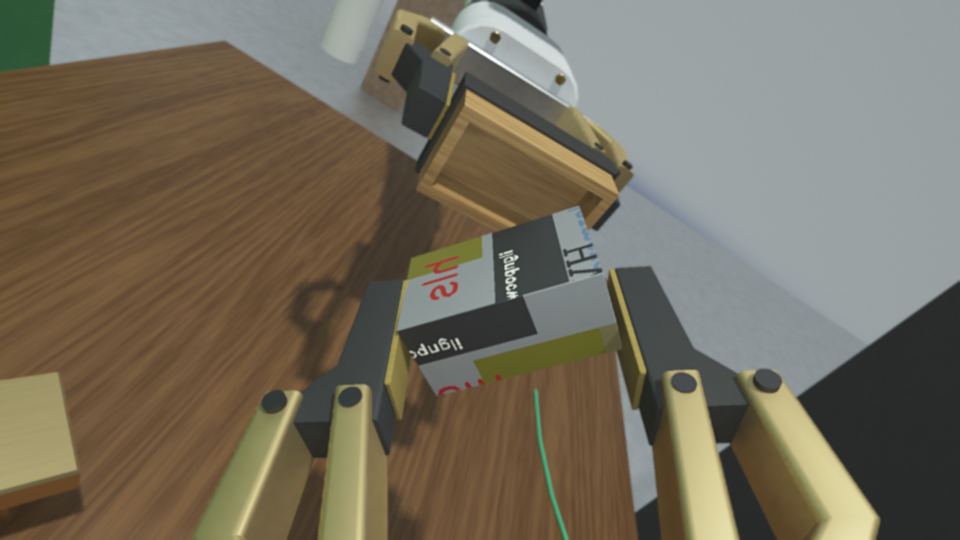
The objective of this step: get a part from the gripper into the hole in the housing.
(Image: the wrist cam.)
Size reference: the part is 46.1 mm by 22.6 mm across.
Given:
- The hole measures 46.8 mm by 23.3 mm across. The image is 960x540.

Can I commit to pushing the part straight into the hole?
Not yet. Tilt the part's back end 3 degrees to the far side, pivoting on its leading end. Turn it 50 degrees clockwise, as seen from its back end. Shift the part 5 mm right and 8 mm to the near side. Then guide it straight in.

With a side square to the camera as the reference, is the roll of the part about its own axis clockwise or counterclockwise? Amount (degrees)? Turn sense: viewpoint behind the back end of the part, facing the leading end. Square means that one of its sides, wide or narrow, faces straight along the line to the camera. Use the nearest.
14 degrees counterclockwise

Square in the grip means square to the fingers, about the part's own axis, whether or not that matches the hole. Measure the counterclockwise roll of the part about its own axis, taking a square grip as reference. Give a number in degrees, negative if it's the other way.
15
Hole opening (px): (517, 192)
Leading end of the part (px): (505, 266)
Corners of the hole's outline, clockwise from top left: (469, 121), (603, 198), (557, 252), (431, 186)
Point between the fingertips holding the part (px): (508, 293)
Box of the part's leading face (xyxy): [411, 205, 597, 318]
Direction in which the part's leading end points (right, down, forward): [0.00, -0.57, 0.82]
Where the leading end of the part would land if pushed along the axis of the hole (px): (503, 216)
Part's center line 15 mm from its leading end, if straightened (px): (507, 302)
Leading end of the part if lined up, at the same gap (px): (521, 240)
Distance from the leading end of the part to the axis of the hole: 9 mm
